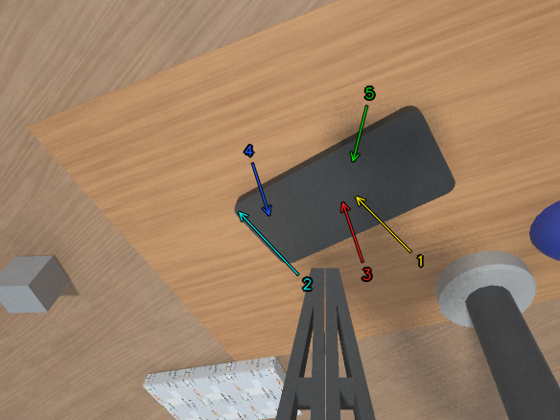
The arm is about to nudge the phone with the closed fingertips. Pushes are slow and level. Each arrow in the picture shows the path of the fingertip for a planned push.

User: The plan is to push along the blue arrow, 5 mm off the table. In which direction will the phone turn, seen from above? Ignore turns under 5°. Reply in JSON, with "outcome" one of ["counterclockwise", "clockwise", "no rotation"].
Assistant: {"outcome": "counterclockwise"}
